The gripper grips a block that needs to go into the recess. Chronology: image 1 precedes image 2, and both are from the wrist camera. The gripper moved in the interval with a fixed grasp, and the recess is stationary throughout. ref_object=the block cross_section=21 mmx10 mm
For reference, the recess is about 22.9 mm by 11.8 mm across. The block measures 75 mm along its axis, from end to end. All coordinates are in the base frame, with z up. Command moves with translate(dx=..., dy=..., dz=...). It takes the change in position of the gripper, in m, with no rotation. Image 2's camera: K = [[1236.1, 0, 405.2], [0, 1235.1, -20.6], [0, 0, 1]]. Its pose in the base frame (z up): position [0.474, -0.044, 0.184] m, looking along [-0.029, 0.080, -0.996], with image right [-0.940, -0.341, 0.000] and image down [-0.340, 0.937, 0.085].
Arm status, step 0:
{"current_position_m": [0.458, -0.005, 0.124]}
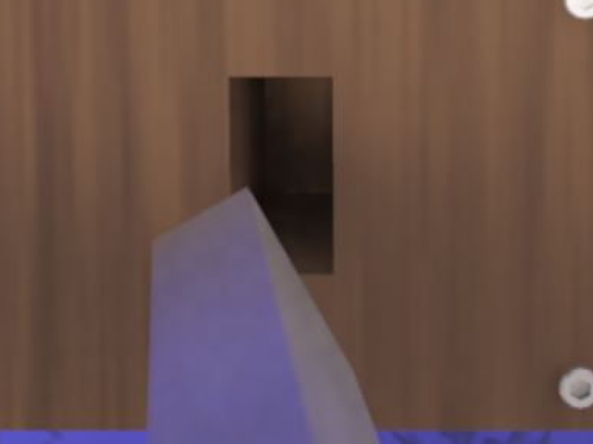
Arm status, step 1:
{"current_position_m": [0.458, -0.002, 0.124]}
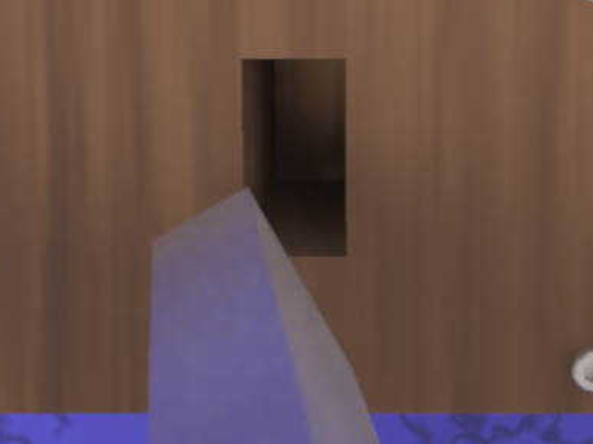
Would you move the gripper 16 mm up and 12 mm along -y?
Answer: translate(dx=0.000, dy=-0.012, dz=0.016)

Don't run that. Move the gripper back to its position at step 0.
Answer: translate(dx=0.000, dy=-0.003, dz=0.000)
